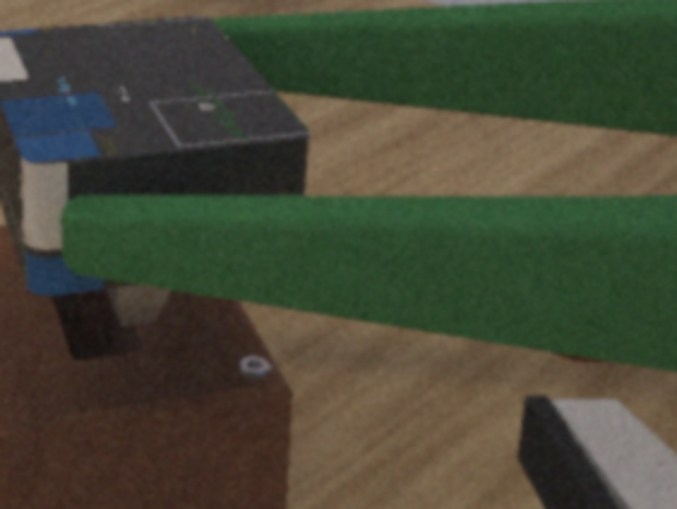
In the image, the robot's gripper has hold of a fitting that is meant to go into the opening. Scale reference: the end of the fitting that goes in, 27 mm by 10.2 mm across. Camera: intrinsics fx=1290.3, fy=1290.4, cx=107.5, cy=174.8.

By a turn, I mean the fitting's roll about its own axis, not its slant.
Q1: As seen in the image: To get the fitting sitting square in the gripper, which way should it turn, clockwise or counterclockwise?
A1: Clockwise
